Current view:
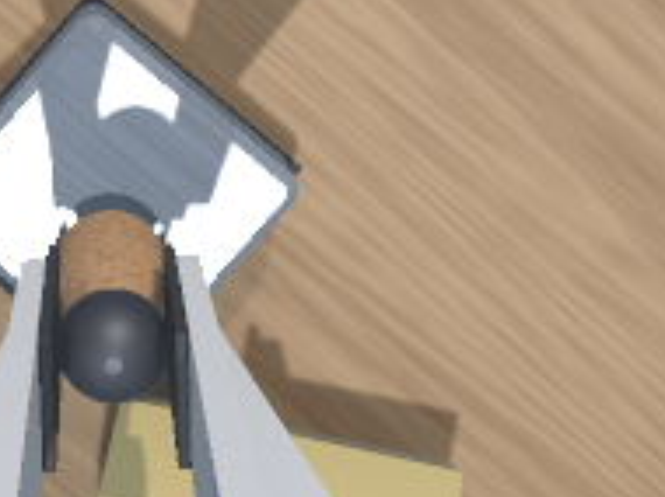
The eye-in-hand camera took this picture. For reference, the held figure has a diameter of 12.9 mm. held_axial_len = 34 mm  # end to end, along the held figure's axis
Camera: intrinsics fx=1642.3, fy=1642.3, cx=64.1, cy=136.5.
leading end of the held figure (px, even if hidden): [110, 262]
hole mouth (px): [110, 246]
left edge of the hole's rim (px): [55, 247]
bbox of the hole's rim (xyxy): [55, 193, 165, 298]
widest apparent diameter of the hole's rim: 110 px
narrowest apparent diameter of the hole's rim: 105 px
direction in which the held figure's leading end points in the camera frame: [0.02, -0.22, 0.98]
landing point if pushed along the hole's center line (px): [110, 252]
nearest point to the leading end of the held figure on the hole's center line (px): [111, 256]
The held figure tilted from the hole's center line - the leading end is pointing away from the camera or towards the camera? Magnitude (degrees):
towards, 0.3°
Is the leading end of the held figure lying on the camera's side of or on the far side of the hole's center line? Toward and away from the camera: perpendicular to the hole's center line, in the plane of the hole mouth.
far side
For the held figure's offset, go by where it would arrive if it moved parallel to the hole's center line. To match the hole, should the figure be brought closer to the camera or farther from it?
Closer
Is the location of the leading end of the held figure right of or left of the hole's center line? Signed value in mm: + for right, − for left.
0
